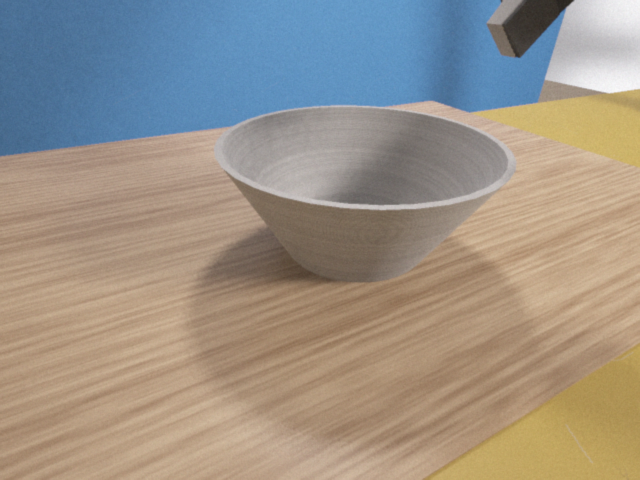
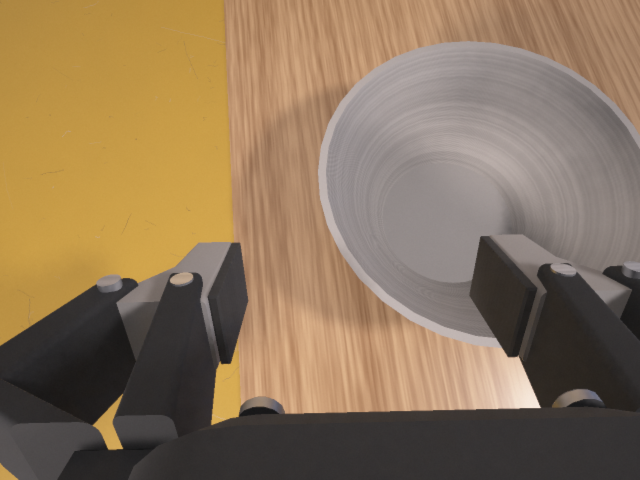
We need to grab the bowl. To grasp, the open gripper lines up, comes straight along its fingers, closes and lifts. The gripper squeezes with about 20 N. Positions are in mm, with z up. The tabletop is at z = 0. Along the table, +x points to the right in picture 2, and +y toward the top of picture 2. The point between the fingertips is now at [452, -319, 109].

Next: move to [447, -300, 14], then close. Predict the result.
A finger hits the bowl on the way in.
